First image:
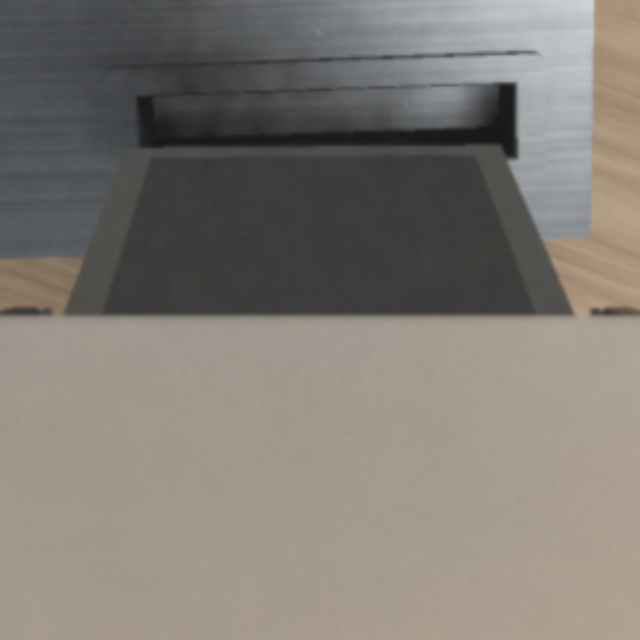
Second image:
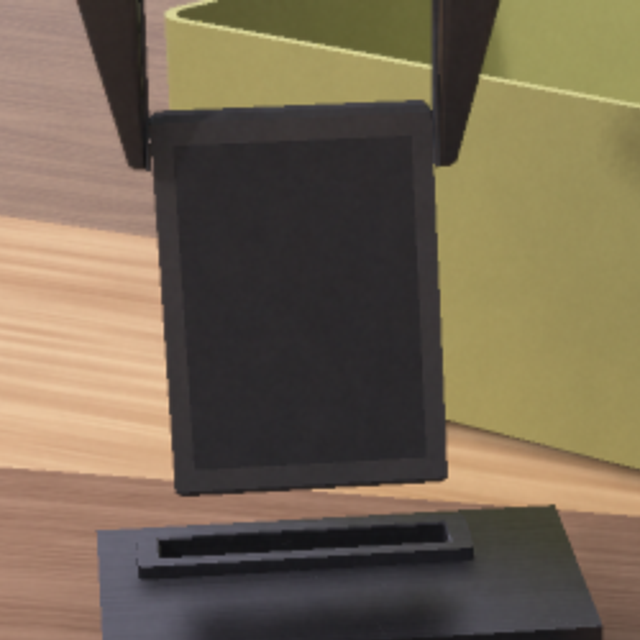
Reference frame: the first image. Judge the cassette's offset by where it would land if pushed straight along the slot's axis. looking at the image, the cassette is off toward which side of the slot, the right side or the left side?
the left side
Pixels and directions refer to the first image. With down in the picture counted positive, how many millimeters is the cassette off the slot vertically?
3.6 mm
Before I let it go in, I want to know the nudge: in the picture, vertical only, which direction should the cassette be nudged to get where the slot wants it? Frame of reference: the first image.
Up
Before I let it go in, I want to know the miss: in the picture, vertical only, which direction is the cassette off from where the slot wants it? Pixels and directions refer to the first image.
Down
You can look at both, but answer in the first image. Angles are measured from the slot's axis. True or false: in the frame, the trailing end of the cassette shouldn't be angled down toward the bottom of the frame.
True
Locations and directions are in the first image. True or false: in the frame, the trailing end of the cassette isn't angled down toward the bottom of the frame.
False
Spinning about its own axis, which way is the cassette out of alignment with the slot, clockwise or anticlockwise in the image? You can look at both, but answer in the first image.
It's out clockwise.
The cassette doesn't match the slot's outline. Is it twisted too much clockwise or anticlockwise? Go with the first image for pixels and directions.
clockwise
